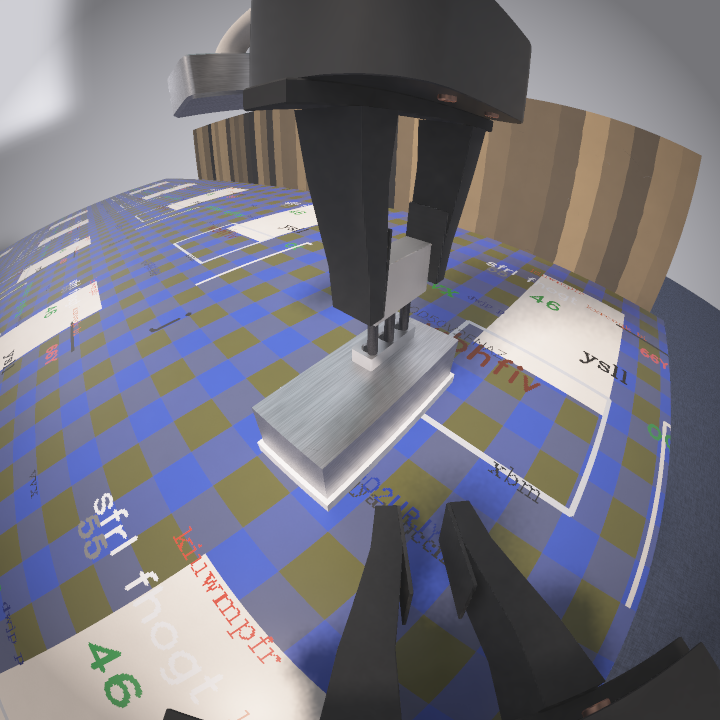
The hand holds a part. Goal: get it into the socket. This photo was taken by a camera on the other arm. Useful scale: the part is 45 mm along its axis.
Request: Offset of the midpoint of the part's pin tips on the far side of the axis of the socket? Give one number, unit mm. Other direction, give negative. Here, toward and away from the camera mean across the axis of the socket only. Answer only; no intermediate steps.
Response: -3
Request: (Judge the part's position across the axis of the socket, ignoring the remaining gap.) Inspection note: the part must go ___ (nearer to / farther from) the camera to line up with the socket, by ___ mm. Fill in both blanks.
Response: Farther from, 3 mm
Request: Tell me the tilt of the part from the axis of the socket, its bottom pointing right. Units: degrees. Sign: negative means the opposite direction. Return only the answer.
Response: 1
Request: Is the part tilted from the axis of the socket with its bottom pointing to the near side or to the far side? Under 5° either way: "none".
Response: none
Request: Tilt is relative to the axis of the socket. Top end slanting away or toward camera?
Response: toward
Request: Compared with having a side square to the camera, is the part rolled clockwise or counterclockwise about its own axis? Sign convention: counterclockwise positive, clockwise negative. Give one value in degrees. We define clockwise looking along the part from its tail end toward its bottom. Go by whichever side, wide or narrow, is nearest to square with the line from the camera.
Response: -35
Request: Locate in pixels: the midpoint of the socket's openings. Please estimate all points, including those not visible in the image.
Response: [385, 336]
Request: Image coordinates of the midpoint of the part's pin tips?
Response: [388, 339]
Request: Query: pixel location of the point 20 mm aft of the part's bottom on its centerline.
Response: [390, 303]
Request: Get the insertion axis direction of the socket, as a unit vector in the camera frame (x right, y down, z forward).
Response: [-0.02, 0.76, 0.65]
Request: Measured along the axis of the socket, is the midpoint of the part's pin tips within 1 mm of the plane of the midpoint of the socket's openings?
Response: yes
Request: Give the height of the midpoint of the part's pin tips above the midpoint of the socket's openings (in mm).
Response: 1
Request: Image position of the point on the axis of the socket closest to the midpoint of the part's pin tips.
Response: [385, 334]
